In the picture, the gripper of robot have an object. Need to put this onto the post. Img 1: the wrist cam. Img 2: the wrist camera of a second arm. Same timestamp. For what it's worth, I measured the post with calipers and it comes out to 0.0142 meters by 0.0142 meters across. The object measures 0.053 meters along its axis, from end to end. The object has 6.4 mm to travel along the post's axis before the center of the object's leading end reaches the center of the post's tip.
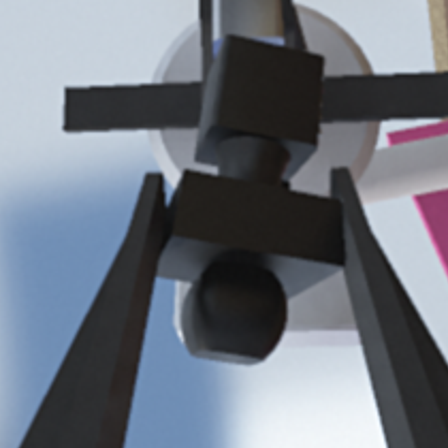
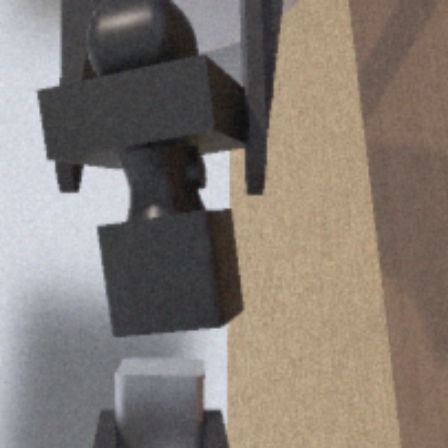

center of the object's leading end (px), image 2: (181, 323)
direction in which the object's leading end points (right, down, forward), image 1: [0.12, -0.88, 0.47]

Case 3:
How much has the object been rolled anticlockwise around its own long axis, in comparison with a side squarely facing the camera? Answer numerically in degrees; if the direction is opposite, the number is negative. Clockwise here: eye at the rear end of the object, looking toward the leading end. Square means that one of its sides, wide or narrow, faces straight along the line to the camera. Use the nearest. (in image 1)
-11

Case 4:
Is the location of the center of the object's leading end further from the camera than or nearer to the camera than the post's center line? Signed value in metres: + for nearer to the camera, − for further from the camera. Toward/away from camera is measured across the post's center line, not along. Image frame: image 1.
0.0062

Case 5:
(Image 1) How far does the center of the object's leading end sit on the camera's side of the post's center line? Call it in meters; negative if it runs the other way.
0.0062
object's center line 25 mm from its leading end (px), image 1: (248, 188)
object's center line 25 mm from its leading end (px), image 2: (161, 178)
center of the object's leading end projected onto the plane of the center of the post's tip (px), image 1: (262, 39)
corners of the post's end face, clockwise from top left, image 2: (124, 357), (204, 359), (204, 376), (114, 374)
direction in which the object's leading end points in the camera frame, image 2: [0.14, 0.98, 0.12]

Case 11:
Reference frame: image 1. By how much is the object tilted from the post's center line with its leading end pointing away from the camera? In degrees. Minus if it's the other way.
0

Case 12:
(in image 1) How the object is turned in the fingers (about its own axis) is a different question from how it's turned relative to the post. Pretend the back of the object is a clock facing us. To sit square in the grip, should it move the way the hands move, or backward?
It should move backward, 14°.

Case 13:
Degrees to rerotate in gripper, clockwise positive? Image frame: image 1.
-14°
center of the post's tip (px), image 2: (162, 366)

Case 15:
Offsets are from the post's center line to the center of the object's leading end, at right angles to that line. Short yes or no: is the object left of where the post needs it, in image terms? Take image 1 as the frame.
No

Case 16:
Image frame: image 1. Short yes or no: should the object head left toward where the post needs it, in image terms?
Yes

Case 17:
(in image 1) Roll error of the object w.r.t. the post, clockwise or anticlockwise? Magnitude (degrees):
14 deg clockwise

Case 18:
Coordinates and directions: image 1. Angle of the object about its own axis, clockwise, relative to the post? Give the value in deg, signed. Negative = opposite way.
14
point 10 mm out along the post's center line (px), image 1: (249, 98)
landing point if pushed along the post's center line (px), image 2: (180, 359)
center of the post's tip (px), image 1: (248, 55)

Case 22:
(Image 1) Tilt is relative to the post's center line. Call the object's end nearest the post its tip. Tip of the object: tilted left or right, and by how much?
Right by 8°
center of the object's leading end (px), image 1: (264, 67)
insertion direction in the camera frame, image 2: [-0.01, 0.99, 0.13]
